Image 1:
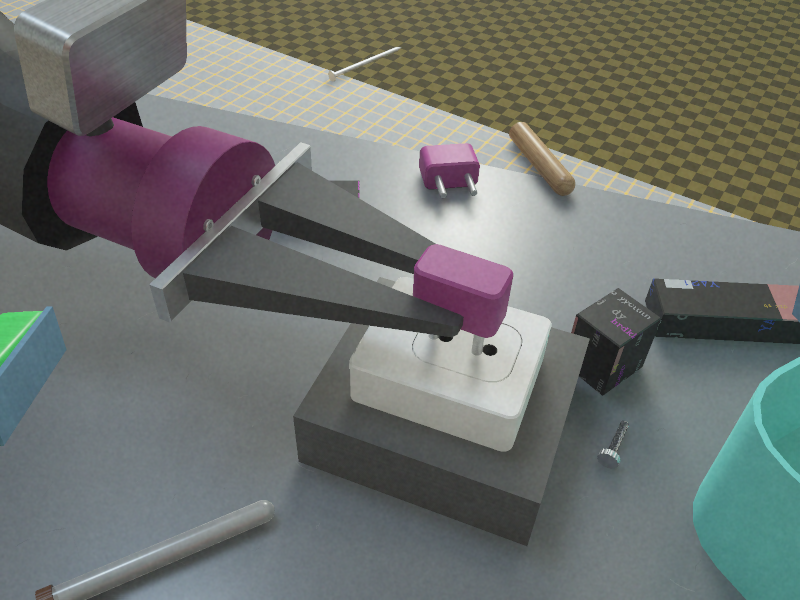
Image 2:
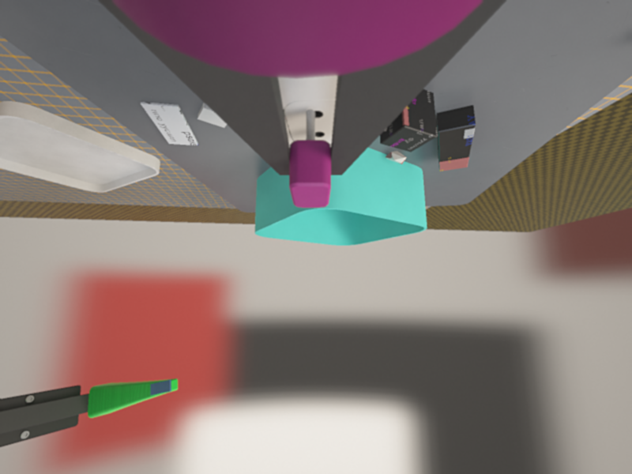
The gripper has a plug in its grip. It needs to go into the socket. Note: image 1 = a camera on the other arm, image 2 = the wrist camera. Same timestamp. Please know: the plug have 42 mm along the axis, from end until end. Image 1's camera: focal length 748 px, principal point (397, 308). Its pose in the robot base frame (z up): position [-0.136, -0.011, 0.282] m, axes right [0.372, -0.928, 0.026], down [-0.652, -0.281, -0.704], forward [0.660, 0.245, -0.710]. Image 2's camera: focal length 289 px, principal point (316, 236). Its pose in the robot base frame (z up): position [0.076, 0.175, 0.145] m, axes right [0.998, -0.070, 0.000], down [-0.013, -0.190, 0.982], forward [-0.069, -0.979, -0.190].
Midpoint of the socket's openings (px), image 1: (467, 343)
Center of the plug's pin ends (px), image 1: (454, 344)
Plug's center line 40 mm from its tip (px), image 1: (463, 271)
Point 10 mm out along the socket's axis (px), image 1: (469, 326)
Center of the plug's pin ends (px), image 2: (310, 122)
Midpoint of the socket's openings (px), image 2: (318, 125)
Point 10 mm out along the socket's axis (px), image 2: (318, 142)
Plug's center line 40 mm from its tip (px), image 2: (310, 195)
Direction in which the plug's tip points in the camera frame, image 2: [0.00, -0.98, 0.19]
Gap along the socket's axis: 1.1 mm
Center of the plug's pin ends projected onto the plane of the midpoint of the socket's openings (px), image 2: (310, 120)
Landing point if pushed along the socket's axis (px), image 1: (454, 346)
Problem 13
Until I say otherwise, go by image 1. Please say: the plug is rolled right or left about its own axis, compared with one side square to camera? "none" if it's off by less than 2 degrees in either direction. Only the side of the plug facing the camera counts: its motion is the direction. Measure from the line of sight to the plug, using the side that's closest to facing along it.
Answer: Left
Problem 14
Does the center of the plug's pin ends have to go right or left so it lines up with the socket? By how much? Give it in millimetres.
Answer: Right, 5.0 mm
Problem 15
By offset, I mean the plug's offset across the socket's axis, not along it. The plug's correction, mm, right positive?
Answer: 5.0 mm
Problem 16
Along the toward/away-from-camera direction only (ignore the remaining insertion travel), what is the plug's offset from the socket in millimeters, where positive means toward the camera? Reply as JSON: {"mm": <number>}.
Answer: {"mm": 2.6}
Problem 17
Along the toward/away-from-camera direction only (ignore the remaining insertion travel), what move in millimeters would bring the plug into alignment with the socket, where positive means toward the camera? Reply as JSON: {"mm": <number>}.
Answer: {"mm": -2.6}
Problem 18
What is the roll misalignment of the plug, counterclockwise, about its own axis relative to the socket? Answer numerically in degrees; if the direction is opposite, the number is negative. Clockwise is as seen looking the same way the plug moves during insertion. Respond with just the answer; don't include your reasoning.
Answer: -4
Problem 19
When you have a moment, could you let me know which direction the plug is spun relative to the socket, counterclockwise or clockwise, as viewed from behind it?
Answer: Clockwise
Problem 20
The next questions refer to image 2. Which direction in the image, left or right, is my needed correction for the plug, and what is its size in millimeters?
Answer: Right, 4.0 mm
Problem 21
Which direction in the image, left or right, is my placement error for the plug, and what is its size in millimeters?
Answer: Left, 4.0 mm
